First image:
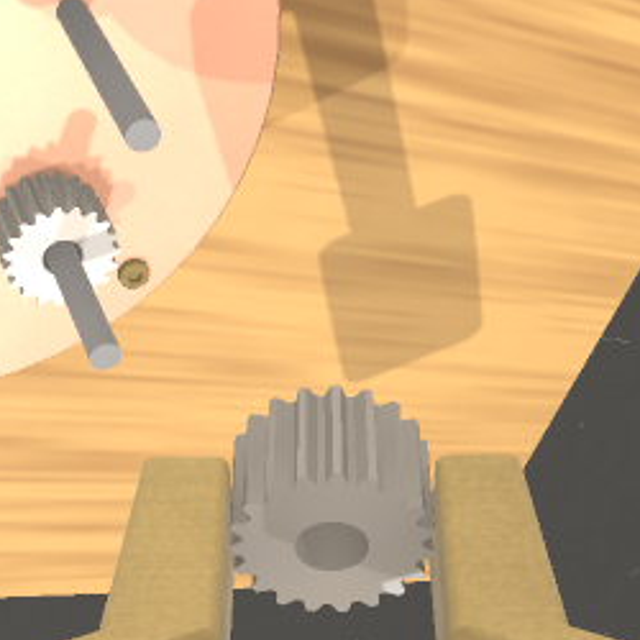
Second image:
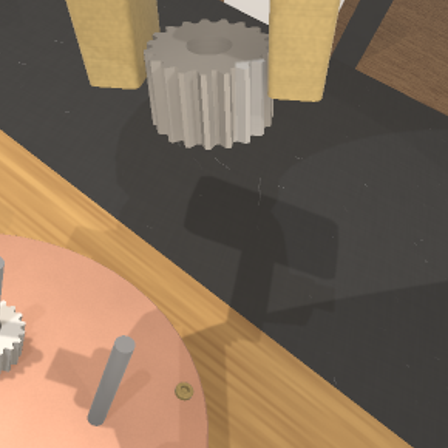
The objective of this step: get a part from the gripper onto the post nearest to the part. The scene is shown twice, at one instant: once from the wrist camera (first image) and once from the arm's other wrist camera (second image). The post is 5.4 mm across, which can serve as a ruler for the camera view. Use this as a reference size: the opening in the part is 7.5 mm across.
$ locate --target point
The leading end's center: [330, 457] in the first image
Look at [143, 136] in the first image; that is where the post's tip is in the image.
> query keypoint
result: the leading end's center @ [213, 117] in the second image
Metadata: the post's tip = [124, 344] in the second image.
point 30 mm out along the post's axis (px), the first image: [208, 249]
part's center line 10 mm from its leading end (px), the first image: [331, 526]
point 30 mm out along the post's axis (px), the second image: [153, 271]
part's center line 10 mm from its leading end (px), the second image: [210, 61]
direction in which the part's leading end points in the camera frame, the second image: [0.01, 0.70, 0.71]
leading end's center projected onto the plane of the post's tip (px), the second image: [125, 341]
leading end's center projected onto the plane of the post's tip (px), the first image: [142, 130]
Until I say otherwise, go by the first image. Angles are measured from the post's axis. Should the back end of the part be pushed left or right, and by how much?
Right, 20°
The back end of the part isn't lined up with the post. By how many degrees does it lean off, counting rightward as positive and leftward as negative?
-20°
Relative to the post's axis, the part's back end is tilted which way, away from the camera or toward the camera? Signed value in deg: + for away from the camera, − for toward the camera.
-8
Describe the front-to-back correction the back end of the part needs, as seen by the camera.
Leaning away from the camera
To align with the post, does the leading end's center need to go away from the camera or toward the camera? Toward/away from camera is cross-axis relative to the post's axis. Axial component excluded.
away
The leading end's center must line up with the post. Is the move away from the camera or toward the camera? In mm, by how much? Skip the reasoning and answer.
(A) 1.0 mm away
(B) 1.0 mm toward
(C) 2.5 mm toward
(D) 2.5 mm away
A
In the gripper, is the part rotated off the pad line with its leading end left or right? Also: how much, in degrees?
0°
